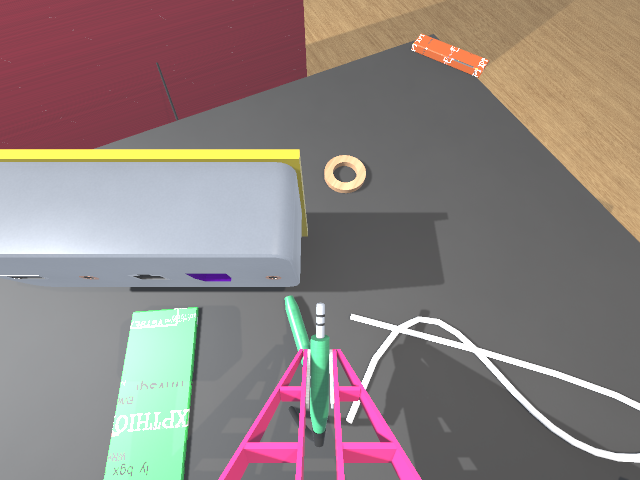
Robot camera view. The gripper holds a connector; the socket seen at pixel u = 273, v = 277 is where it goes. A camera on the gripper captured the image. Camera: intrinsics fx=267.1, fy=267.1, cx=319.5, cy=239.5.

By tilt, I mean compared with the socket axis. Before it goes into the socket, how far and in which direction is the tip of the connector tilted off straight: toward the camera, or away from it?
23° toward the camera

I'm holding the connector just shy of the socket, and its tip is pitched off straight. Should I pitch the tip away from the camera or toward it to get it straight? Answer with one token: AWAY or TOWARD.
AWAY

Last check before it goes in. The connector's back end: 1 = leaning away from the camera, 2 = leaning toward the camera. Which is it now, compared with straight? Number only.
1

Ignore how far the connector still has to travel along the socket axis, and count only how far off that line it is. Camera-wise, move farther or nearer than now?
Farther

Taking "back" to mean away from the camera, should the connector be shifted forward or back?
back

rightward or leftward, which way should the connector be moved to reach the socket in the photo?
leftward
